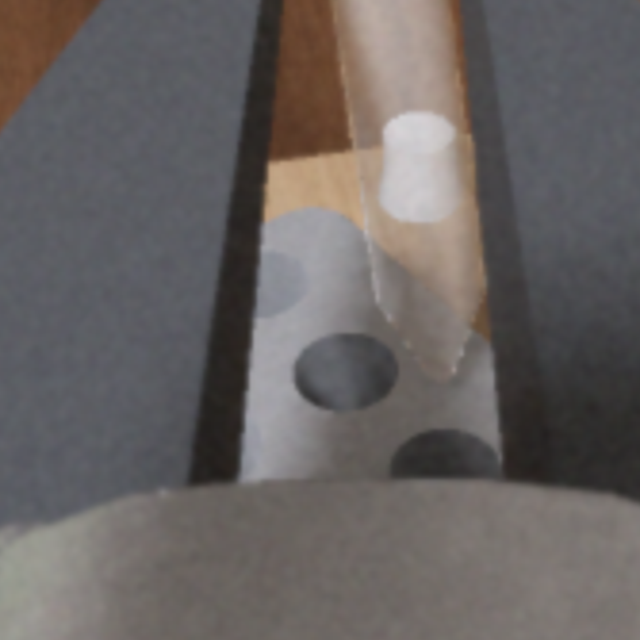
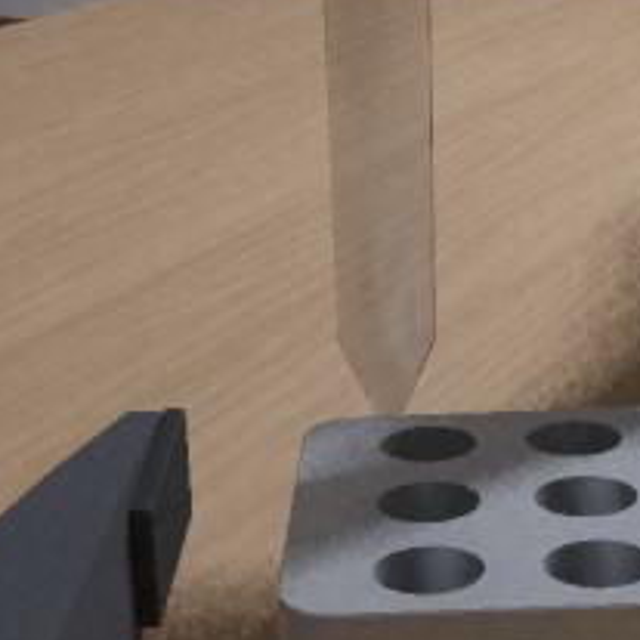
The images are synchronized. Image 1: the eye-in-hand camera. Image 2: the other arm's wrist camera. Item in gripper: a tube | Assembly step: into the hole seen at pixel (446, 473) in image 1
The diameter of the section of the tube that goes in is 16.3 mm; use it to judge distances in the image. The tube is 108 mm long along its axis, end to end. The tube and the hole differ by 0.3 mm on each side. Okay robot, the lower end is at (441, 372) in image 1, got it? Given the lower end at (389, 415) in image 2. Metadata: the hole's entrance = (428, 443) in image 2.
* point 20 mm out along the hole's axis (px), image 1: (444, 367)
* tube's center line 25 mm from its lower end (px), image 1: (421, 228)
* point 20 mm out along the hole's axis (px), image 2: (423, 335)
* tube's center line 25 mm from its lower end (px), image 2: (385, 281)
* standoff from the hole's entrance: 9 mm
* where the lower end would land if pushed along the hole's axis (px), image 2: (391, 464)
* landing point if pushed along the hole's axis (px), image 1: (442, 416)
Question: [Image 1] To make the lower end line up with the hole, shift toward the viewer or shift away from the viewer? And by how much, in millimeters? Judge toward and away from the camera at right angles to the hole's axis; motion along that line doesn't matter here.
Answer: 11 mm toward
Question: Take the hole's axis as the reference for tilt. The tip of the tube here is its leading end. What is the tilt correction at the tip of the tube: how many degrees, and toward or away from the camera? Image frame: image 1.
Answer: 5° away from the camera
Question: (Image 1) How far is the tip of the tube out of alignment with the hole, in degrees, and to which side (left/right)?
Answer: 6 degrees, right
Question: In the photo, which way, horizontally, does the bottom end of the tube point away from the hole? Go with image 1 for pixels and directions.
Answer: Right
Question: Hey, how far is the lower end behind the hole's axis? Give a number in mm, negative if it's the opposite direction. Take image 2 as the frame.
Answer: -9
